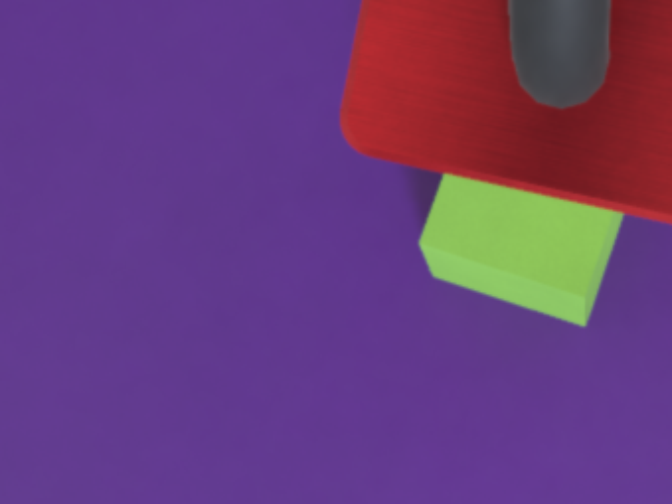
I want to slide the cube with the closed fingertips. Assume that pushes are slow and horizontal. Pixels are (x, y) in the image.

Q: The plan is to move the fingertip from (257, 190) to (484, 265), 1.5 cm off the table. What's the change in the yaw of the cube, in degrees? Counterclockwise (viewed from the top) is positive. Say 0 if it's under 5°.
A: 29
